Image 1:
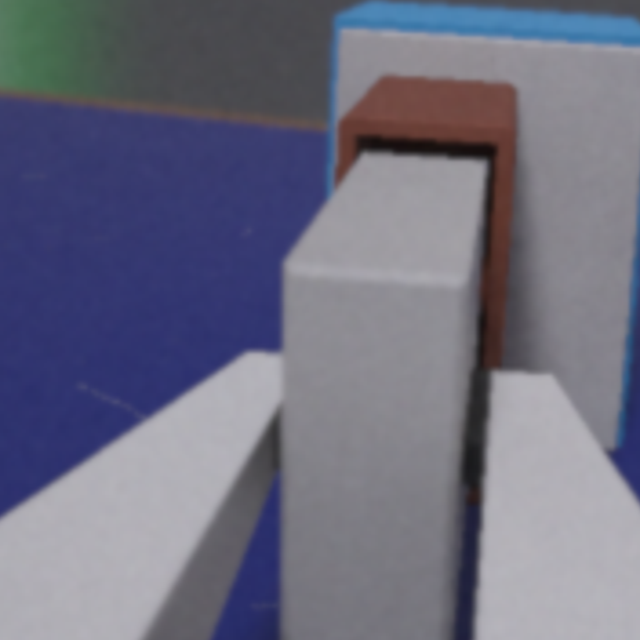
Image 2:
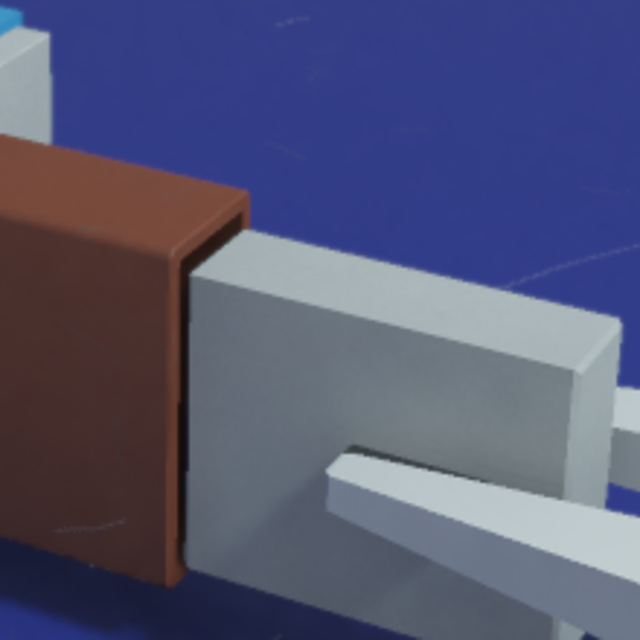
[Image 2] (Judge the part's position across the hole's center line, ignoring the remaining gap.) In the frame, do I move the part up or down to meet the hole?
up
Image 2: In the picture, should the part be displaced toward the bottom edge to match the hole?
No
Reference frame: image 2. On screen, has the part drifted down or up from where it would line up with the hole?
Down
